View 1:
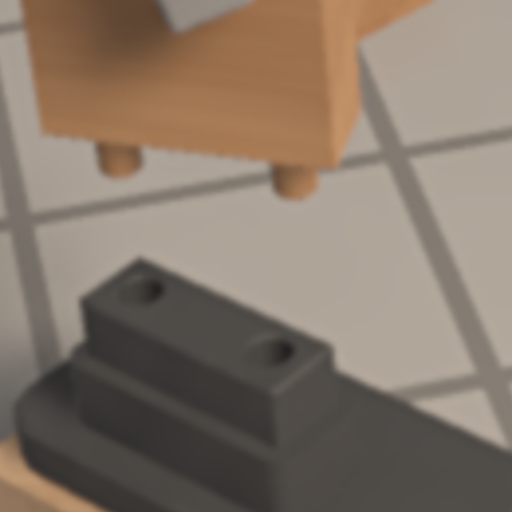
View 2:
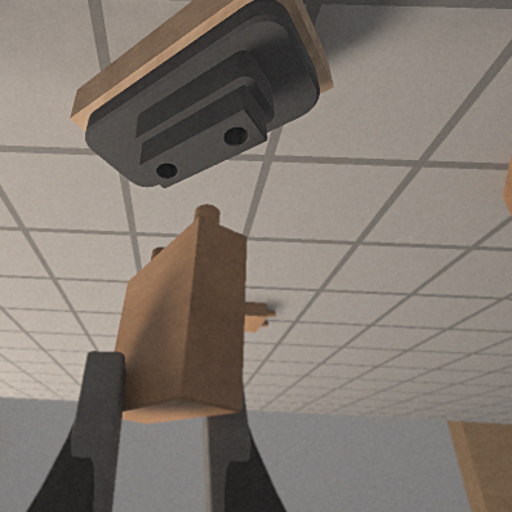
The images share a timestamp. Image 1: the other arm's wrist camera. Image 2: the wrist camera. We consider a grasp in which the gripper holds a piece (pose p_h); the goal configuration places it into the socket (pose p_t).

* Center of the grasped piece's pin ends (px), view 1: (208,179)
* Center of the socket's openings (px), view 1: (204,320)
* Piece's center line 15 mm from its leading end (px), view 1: (194,62)
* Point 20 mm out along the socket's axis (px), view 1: (185,167)
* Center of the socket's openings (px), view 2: (199,155)
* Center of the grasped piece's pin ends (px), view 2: (183,232)
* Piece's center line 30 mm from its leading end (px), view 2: (164,377)
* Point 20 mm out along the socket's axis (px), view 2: (198,227)
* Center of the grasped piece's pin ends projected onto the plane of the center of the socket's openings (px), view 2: (186,160)
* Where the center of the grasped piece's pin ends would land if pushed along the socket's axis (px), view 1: (226,333)
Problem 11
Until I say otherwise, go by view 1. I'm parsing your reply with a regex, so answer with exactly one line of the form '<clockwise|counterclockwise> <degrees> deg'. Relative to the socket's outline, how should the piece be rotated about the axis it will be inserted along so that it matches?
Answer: clockwise 24 deg
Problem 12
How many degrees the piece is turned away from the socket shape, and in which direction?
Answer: 24° counterclockwise
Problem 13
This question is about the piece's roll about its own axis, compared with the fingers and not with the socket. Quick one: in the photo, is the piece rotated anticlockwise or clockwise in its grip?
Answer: It's rotated clockwise in its grip.
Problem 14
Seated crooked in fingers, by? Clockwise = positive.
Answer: +26°
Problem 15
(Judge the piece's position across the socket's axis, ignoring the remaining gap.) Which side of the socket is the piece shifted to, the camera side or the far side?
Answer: The camera side, 2.8 mm.
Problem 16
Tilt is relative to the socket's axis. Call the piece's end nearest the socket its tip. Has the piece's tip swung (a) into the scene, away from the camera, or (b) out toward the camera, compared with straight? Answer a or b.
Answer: a
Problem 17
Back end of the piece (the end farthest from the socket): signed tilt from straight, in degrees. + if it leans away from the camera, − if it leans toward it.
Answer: -4°
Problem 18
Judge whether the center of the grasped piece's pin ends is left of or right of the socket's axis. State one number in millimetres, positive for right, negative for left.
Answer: 2.2
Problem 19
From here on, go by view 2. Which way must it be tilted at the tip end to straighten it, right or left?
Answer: left
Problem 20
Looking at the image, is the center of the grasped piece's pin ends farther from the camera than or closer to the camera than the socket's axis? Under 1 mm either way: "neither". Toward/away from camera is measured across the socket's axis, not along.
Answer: Farther
